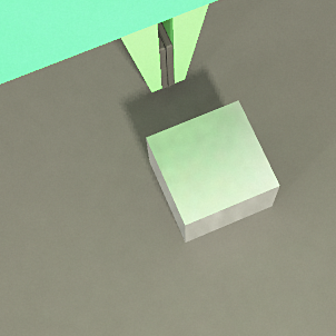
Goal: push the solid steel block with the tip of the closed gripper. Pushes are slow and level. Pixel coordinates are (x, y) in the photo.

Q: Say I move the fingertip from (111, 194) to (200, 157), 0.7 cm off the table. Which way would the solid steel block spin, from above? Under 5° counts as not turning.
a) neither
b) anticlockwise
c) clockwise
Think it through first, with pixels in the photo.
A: In the photo, it goes mostly right.
The center of mass is at (211, 173).
The push's line passes above the center of mass.
Pushing right, above the center of mass, turns it clockwise.
Answer: c
